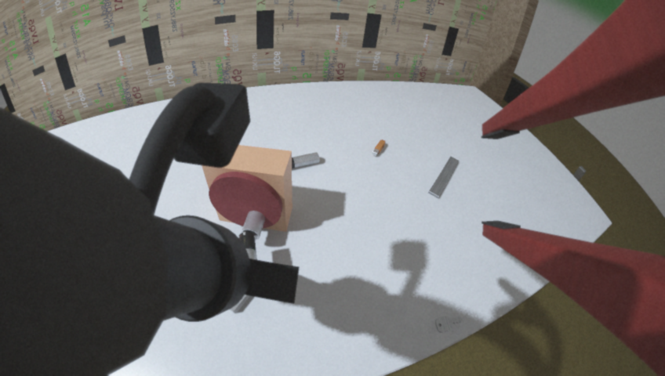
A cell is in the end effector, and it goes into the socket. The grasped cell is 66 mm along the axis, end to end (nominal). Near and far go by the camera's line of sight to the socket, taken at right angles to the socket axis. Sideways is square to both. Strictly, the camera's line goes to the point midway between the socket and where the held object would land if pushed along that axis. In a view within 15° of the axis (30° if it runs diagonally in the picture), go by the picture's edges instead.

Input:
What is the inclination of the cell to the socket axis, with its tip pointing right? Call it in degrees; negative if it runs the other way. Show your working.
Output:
Tip at (246, 236)
20 mm back along its center line: (247, 251)
If it were straight, that would be at (241, 251)
The difference has a component of 5.9 px right
At about 0.93 px/mm, that's 5.9 / 0.93 = 6.3 mm
Its rear end leans asin(6.3 / 20) = 18° that way, so its tip points left
So: -18
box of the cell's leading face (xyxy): [238, 231, 254, 240]
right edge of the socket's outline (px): (258, 237)
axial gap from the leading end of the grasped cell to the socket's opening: 9.9 mm
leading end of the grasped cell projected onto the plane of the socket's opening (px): (249, 229)
